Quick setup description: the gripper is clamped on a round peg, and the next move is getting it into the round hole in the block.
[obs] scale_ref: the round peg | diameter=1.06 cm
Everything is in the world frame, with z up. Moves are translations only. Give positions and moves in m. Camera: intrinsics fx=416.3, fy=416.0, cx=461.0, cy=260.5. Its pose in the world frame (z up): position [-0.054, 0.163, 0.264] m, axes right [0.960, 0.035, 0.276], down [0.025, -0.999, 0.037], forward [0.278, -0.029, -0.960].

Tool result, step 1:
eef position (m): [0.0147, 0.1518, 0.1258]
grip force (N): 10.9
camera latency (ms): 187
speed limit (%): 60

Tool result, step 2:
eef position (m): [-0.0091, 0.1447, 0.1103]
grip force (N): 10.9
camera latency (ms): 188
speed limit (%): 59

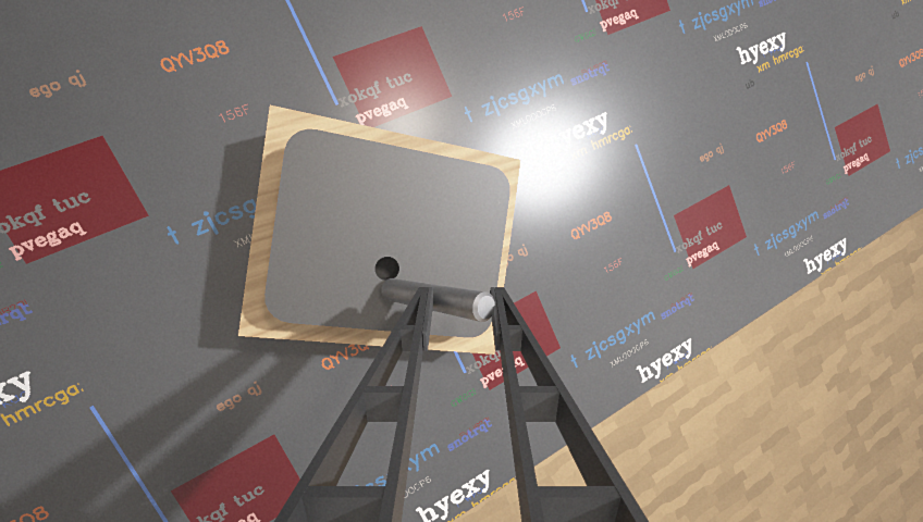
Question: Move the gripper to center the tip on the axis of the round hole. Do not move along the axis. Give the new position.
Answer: [-0.0105, 0.1543, 0.1103]
